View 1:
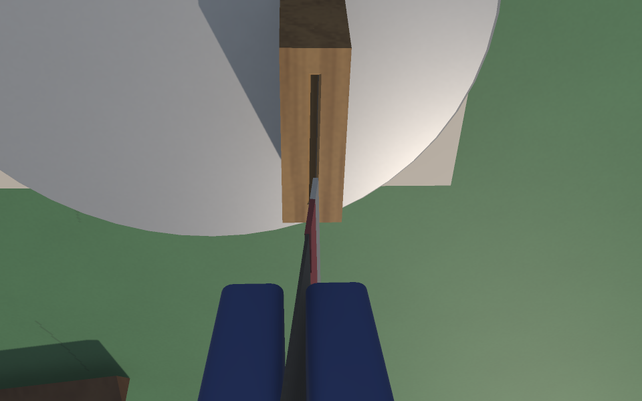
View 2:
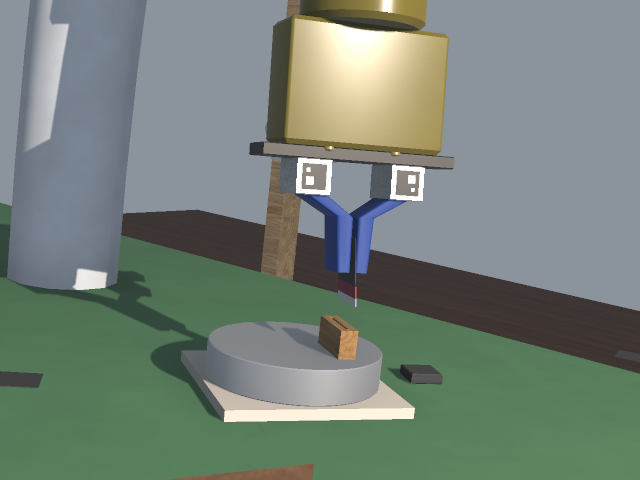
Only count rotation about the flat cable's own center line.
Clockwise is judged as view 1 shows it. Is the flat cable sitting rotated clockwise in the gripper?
no
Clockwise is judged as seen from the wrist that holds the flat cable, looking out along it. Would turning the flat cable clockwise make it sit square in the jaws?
yes
